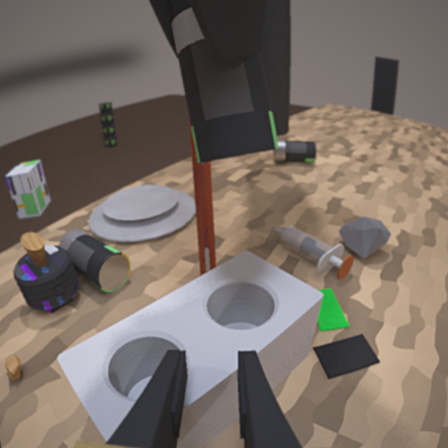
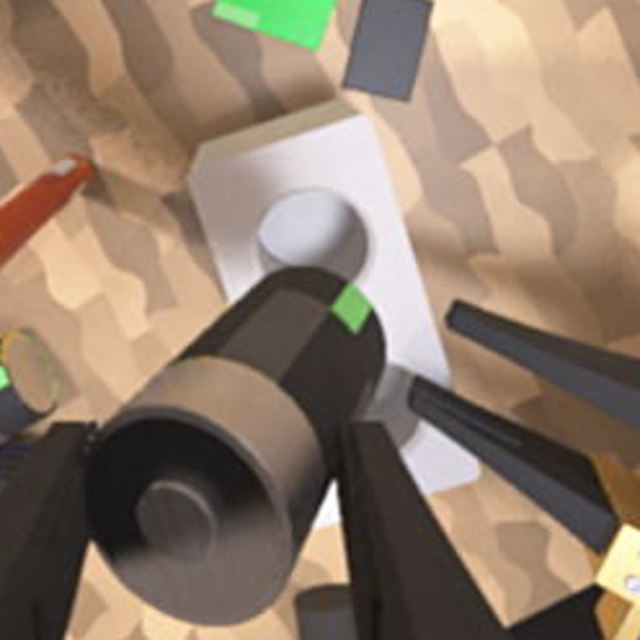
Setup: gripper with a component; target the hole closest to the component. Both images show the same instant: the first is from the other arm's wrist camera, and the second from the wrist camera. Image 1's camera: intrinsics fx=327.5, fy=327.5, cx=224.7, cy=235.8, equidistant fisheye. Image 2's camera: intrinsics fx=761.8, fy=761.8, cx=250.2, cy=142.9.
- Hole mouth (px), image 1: [240, 301]
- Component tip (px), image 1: [238, 156]
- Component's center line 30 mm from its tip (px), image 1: [224, 85]
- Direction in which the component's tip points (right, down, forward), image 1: [0.19, 0.96, 0.23]
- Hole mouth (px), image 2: [313, 248]
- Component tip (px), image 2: [309, 340]
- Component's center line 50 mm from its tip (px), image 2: [212, 473]
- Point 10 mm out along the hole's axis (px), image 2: [316, 258]
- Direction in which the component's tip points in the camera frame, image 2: [0.36, -0.16, 0.92]
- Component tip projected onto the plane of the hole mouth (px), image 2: [291, 241]
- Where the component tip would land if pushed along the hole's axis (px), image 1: [239, 292]
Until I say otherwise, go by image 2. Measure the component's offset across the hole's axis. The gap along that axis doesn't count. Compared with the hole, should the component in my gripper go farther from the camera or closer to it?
It should go farther from the camera.
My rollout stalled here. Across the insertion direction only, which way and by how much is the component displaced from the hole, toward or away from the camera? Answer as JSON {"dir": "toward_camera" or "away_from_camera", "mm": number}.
{"dir": "toward_camera", "mm": 3.7}
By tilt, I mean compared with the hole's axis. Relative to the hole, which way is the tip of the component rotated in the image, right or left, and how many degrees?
Right, 21 degrees
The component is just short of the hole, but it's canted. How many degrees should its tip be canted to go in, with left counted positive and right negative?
+21°
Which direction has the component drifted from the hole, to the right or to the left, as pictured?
It has drifted to the left.
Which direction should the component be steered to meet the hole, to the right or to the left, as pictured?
It should be steered to the right.
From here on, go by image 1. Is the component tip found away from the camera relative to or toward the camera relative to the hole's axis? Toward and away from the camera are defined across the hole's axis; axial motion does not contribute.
Away
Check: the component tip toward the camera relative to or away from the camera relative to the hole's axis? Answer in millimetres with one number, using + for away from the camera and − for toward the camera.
7.0
